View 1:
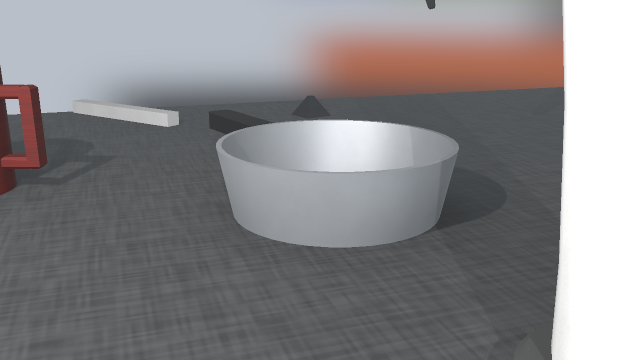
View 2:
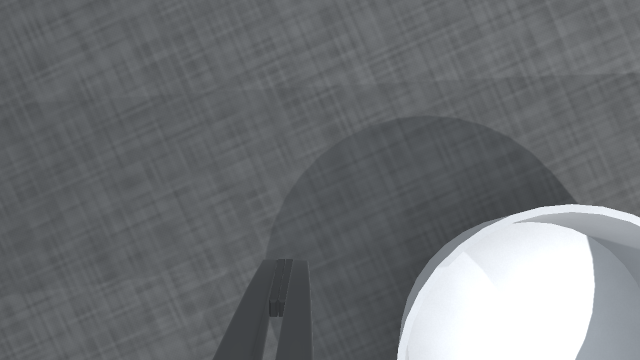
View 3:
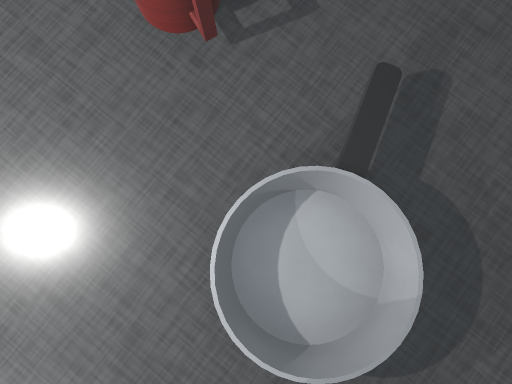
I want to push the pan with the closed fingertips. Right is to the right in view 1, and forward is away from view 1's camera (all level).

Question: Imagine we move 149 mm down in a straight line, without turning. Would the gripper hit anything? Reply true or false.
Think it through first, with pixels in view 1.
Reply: Path of the gripper's tip: (432, 8) to (422, 186)
Height above the table: 130 mm to -19 mm
After 130 mm, a finger hits the table at (421, 164).
Answer: true
